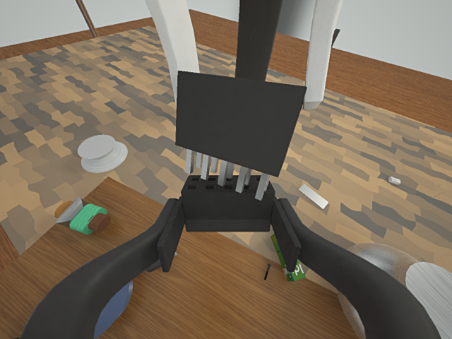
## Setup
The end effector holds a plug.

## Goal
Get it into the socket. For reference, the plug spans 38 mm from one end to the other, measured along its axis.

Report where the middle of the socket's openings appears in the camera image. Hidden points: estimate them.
(227, 182)
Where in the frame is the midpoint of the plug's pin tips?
(225, 180)
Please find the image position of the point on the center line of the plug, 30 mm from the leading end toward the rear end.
(238, 107)
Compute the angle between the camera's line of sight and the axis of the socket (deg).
61°
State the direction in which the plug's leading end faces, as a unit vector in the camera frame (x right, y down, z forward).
[-0.16, 0.90, 0.40]
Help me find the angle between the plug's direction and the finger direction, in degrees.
13°
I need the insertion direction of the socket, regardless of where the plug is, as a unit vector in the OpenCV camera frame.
[0.00, 0.91, 0.41]
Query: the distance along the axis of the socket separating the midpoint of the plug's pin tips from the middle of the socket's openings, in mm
3.8 mm
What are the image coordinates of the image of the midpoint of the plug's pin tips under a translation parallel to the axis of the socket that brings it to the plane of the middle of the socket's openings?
(225, 188)
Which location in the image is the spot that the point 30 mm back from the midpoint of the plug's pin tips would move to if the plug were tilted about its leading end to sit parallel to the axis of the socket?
(225, 106)
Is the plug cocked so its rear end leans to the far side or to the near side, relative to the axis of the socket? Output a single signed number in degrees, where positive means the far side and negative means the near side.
0
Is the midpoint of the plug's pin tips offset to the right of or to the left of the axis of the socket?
Left
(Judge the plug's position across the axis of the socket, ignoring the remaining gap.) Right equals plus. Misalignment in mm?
-1.1 mm
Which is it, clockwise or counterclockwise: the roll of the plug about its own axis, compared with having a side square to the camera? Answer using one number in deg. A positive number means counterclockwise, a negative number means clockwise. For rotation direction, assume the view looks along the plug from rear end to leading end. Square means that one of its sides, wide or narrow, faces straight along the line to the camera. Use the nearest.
-20
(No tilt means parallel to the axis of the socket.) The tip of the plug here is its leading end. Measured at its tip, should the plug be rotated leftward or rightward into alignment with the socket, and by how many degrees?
Rightward, 9°
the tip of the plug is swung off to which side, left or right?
left
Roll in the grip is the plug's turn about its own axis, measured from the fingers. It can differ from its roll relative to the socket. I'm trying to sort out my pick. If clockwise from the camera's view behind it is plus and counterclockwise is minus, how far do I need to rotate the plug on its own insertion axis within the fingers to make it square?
6°
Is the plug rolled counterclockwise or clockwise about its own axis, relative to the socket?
Clockwise
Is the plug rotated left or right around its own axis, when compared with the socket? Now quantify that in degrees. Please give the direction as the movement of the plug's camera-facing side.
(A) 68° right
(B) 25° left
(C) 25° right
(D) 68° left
B
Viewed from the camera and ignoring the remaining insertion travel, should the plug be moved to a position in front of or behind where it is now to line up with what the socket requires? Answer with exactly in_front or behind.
behind
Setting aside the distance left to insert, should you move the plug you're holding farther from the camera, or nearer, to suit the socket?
Farther
